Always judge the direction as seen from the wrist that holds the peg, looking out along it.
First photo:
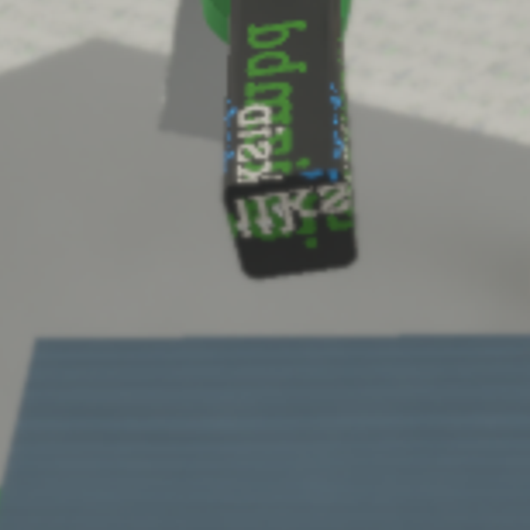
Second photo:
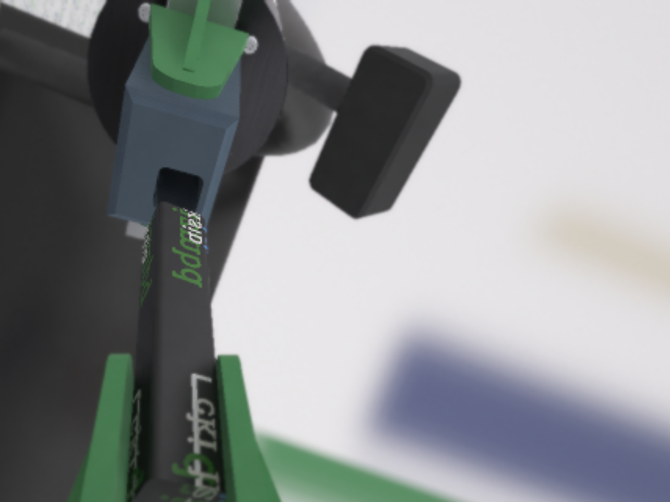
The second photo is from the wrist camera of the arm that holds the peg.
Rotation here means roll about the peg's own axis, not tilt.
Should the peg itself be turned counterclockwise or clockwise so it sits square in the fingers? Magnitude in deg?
counterclockwise, 22°
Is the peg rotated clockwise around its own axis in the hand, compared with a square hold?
yes
